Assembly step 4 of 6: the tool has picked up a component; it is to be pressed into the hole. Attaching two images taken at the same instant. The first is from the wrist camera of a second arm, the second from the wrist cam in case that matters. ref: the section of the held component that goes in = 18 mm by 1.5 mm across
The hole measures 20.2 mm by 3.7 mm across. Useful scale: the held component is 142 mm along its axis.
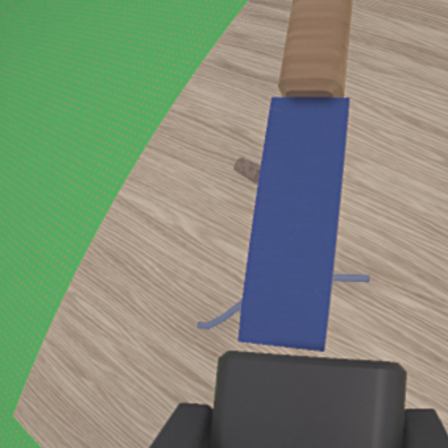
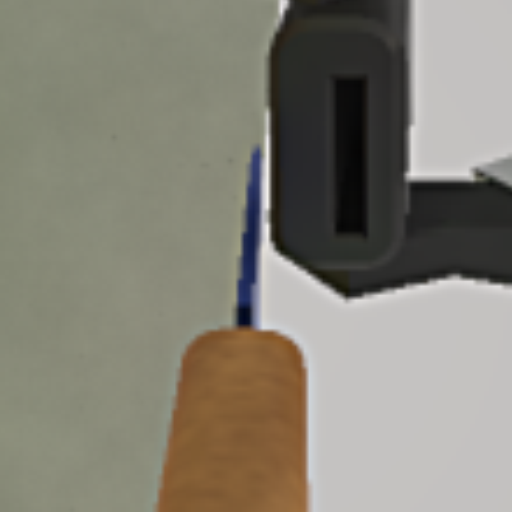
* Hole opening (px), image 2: (348, 160)
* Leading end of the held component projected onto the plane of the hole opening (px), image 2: (259, 210)
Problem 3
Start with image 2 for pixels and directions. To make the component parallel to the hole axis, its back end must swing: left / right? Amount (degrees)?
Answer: Left, 4 deg
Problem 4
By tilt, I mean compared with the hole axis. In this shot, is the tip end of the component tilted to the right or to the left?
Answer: It's tilted to the left.
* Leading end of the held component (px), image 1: (280, 347)
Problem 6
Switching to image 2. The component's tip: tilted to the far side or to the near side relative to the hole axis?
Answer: Far side
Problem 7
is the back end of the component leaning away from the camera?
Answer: no
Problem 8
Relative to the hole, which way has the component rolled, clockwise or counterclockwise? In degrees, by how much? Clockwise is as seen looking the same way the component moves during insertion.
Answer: Clockwise, 2 deg
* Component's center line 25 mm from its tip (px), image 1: (294, 225)
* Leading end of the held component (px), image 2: (256, 217)
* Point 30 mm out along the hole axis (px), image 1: (317, 197)
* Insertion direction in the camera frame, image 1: [-0.08, 0.97, -0.21]
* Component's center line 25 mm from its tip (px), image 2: (251, 285)
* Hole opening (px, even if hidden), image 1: (304, 358)
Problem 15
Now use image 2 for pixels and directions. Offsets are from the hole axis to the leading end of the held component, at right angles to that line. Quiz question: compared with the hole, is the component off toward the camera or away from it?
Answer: Away from it
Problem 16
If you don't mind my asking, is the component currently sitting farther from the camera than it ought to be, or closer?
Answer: farther
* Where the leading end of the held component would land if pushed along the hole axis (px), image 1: (279, 359)
